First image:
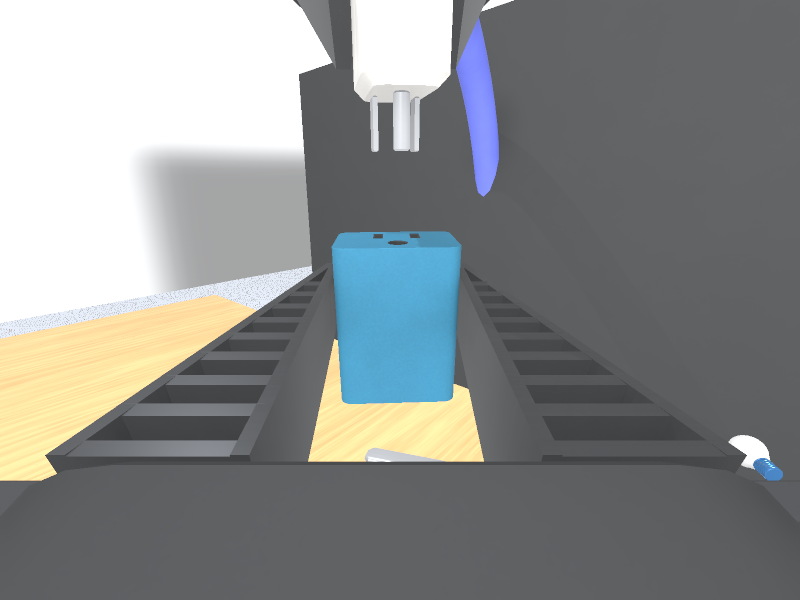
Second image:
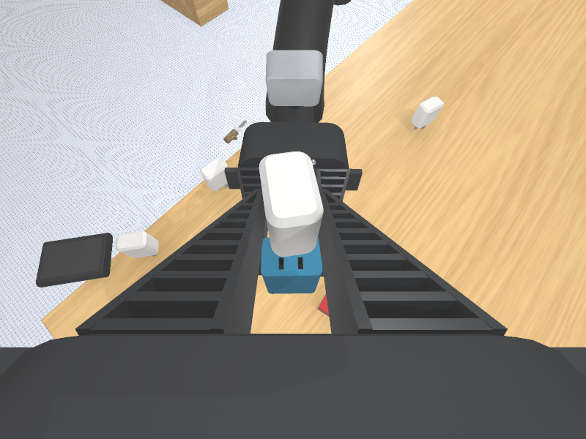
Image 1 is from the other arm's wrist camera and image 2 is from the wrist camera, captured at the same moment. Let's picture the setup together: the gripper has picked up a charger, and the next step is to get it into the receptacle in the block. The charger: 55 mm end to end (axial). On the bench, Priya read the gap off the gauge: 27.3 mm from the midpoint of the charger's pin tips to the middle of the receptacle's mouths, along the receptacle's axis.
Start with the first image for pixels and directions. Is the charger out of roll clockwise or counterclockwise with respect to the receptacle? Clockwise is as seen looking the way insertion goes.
counterclockwise
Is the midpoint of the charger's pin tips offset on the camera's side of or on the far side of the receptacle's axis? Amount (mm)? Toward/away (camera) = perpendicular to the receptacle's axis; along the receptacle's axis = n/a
camera's side, 2.7 mm
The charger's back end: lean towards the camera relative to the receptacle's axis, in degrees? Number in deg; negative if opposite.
0
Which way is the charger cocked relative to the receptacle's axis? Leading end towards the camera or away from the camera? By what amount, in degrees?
0°
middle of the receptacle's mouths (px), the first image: [397, 239]
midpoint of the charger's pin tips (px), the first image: [397, 151]
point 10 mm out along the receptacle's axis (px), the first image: [396, 208]
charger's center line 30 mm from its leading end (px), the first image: [397, 34]
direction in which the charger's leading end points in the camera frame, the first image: [0.01, 0.94, 0.34]
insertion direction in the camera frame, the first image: [0.01, 0.94, 0.34]
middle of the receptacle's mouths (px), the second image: [290, 255]
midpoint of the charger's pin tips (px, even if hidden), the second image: [290, 236]
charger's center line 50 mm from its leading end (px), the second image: [289, 189]
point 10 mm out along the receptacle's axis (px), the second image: [290, 250]
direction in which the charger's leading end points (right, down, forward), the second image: [0.00, 0.46, 0.89]
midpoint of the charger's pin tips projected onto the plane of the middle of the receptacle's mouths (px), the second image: [290, 252]
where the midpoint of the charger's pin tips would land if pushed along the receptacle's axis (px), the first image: [398, 240]
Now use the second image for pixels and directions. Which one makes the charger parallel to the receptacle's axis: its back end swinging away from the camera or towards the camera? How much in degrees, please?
0°
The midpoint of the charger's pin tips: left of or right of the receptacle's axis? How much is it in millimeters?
left, 0.3 mm
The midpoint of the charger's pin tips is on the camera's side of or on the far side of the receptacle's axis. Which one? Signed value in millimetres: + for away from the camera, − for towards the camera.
+2.7
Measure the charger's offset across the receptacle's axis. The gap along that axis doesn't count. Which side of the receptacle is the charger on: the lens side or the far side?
the far side
